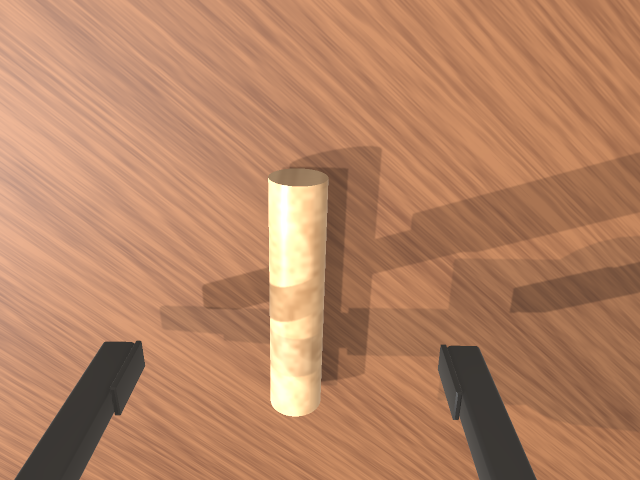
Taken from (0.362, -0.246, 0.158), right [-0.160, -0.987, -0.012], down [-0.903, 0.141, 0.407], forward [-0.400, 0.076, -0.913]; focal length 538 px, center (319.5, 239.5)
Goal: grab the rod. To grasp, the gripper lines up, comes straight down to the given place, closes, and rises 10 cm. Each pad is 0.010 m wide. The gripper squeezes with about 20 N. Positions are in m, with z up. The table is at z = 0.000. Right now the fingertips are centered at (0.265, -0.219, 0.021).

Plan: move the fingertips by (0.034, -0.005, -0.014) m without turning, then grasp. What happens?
It's held firmly, and lifts cleanly.

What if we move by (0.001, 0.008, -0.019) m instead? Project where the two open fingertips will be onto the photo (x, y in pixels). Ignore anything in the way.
(138, 320) and (405, 323)
